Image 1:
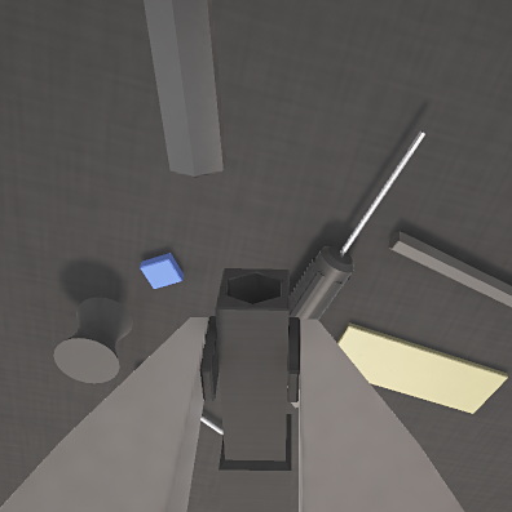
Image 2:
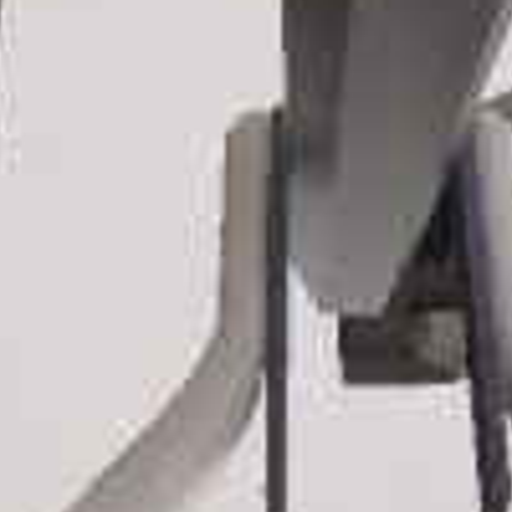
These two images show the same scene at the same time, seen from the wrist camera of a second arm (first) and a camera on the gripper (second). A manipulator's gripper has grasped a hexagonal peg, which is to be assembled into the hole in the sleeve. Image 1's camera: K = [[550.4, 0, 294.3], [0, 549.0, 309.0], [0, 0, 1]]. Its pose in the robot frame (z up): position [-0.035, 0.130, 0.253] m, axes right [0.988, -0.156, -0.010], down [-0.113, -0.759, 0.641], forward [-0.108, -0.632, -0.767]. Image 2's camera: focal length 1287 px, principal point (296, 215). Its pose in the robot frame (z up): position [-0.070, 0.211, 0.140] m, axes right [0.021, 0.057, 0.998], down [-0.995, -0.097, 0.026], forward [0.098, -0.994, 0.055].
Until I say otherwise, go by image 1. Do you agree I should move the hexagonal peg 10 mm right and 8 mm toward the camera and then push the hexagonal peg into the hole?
Not yet. Swing the hexagonal peg's rear end 3° right and 3° away from the camera, pivoting on its tip. Then make that move, and push it straight in.
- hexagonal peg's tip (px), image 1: (199, 166)
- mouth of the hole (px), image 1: (254, 287)
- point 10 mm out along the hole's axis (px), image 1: (253, 244)
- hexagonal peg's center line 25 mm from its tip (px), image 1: (181, 26)
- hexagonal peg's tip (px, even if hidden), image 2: (349, 262)
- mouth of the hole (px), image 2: (412, 218)
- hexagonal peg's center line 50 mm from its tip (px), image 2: (382, 94)
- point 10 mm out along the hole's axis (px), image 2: (416, 193)
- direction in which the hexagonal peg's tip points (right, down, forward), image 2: [0.00, 0.24, 0.97]
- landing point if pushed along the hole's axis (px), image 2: (352, 310)
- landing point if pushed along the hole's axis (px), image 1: (206, 269)
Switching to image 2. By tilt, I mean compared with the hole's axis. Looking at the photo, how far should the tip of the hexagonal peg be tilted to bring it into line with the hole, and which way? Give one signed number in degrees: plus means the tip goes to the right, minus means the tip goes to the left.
3°
